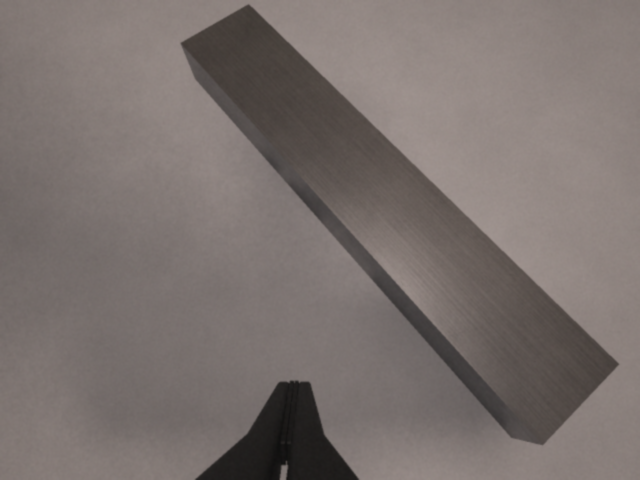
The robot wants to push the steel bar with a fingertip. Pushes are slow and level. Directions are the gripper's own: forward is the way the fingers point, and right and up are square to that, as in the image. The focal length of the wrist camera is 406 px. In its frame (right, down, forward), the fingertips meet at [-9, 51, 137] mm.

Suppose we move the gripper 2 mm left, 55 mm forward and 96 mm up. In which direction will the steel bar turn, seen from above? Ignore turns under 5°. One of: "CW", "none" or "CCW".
CW
